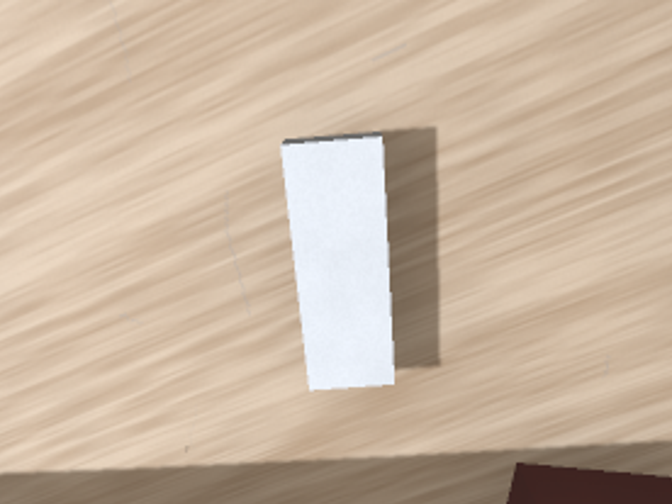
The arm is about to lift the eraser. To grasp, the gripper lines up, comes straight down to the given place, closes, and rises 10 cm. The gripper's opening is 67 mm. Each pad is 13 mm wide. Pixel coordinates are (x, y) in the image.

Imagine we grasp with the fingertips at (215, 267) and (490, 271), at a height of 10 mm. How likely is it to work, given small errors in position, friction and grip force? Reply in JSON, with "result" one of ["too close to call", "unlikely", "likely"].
{"result": "too close to call"}
